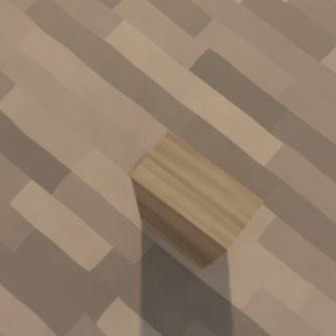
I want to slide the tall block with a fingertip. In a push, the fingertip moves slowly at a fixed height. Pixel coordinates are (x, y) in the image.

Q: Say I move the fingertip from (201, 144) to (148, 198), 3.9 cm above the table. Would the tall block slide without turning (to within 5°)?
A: No.
